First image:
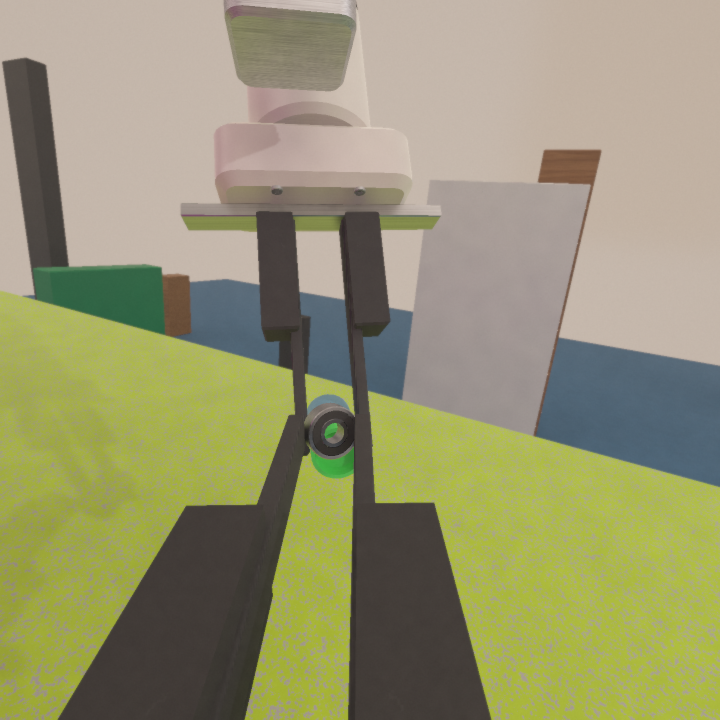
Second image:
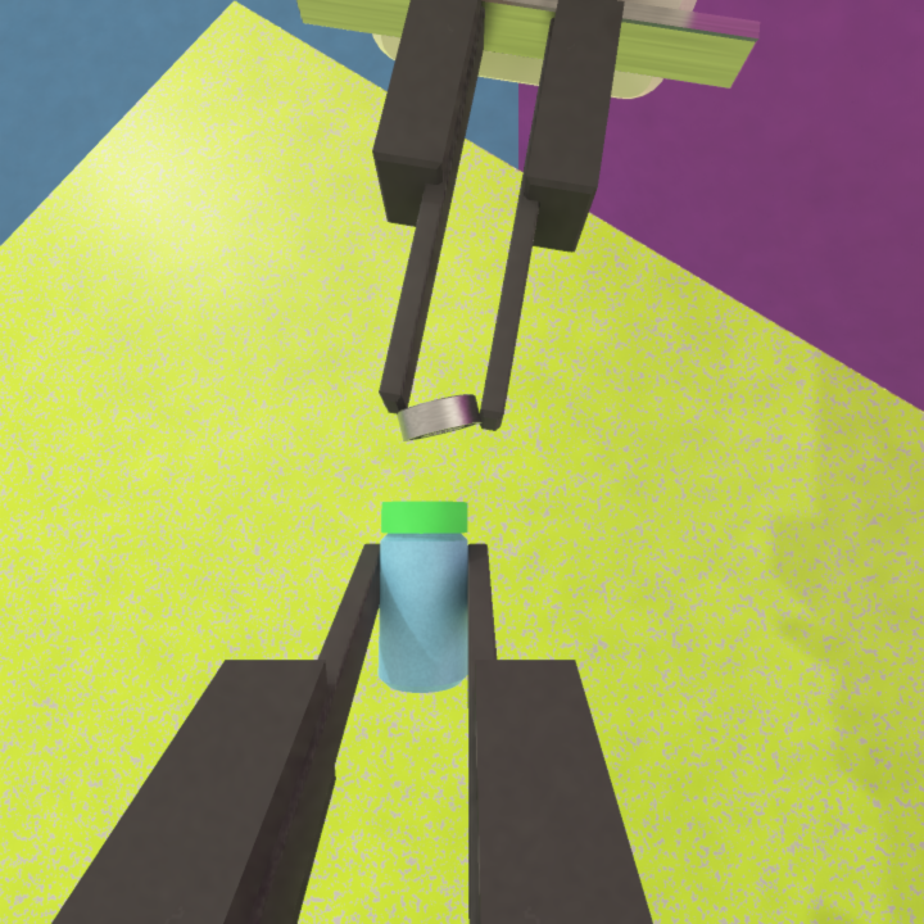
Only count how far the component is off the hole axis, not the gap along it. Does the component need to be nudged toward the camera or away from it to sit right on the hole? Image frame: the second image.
Away from it

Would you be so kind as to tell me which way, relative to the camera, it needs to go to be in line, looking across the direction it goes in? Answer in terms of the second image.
Away from the camera

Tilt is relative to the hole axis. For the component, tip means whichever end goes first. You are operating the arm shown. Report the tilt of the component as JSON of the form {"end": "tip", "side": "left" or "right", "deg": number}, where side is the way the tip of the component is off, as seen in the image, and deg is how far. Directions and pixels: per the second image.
{"end": "tip", "side": "right", "deg": 14}

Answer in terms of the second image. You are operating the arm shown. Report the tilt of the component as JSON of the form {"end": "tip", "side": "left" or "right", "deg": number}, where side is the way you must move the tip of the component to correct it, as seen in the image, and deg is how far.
{"end": "tip", "side": "left", "deg": 14}

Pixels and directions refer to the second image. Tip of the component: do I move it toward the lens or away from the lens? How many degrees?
Toward the lens, 6°

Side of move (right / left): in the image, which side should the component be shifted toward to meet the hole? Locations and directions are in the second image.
Left

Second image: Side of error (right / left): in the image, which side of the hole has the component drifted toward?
Right

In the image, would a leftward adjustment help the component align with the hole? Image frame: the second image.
Yes
